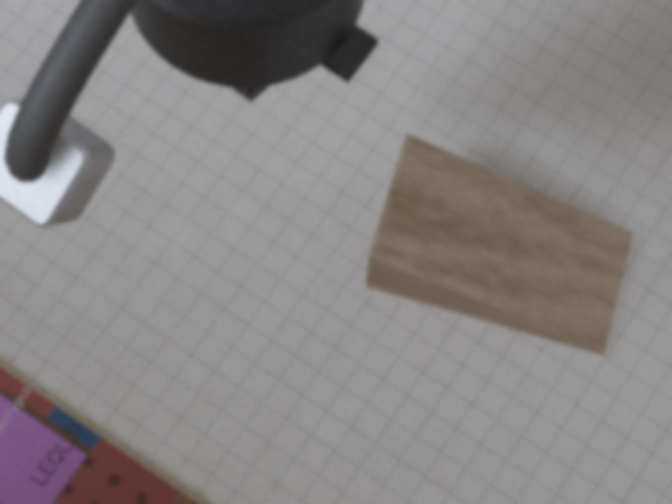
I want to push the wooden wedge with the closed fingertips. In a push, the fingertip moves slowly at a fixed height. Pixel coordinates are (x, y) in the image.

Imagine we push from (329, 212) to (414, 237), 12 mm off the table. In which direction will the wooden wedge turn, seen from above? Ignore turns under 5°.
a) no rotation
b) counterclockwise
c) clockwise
a
